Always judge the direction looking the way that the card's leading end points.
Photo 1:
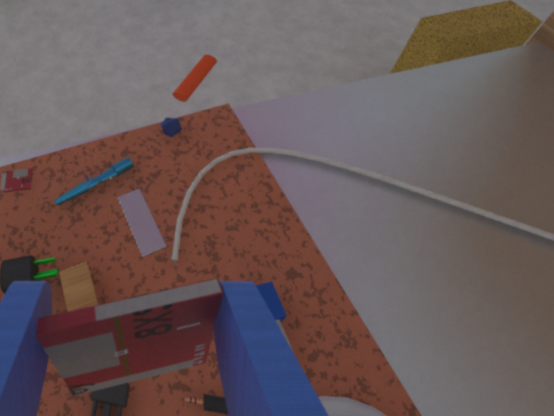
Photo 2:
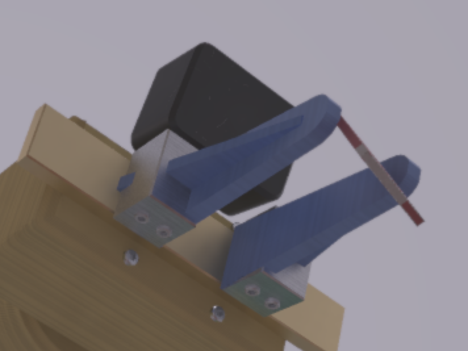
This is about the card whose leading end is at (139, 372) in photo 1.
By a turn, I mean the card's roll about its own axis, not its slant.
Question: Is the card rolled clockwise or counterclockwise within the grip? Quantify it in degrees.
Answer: Counterclockwise, 11.1°
